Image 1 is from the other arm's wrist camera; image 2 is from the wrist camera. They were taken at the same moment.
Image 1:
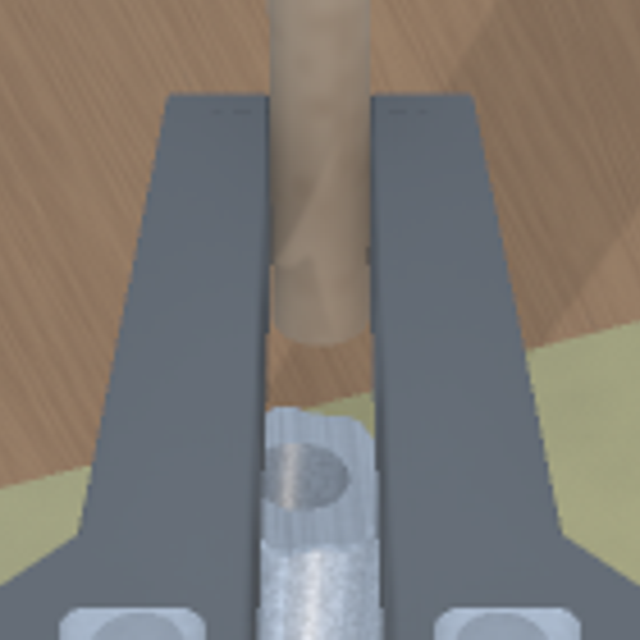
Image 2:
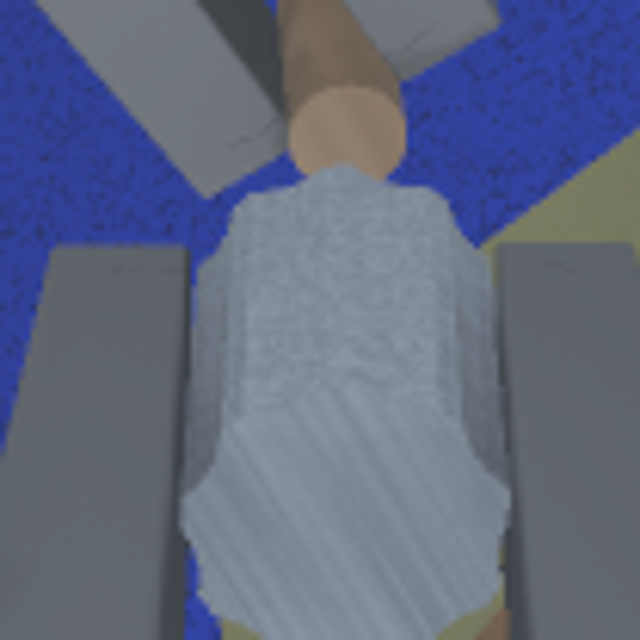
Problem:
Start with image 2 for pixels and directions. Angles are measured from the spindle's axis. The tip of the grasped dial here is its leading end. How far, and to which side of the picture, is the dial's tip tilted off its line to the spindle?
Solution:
3° to the right
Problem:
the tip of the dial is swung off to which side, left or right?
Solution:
right
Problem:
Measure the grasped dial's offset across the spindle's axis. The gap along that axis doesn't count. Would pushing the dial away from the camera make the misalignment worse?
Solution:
Yes
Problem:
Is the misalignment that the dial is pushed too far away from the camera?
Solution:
Yes
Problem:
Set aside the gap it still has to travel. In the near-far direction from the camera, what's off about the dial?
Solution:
It's too far from the camera.
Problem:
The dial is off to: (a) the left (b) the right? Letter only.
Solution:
a
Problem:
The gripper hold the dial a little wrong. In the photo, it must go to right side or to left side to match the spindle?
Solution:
Right side
